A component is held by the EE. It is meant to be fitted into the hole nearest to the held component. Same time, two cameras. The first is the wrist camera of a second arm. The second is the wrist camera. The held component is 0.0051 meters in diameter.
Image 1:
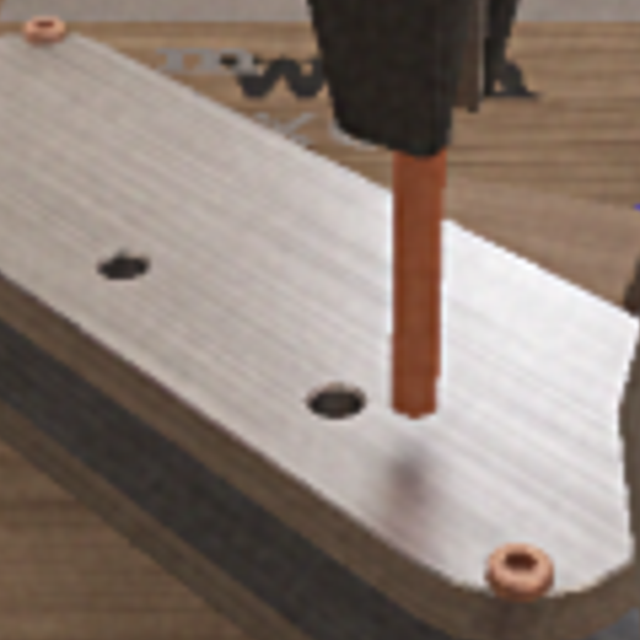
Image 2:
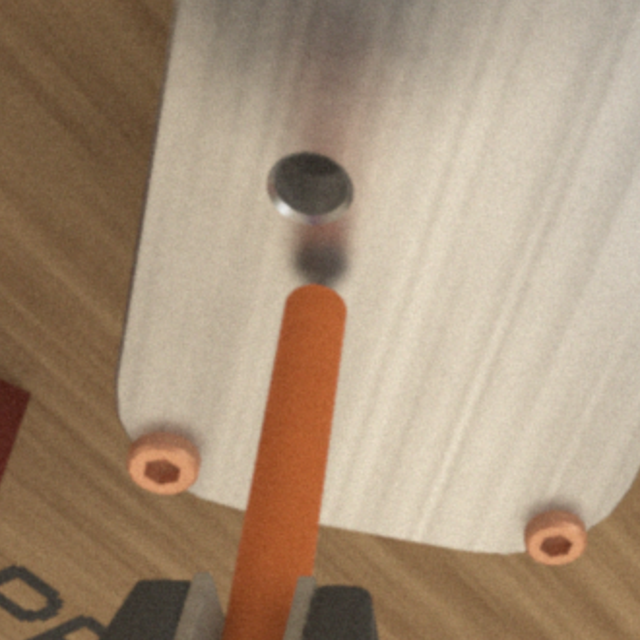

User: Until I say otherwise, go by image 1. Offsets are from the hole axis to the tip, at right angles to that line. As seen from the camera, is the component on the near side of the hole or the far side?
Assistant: near
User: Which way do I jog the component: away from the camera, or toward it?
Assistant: away
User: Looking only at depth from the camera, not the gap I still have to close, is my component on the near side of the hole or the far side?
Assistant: It's on the near side.
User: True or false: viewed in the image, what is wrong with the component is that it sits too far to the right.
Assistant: True
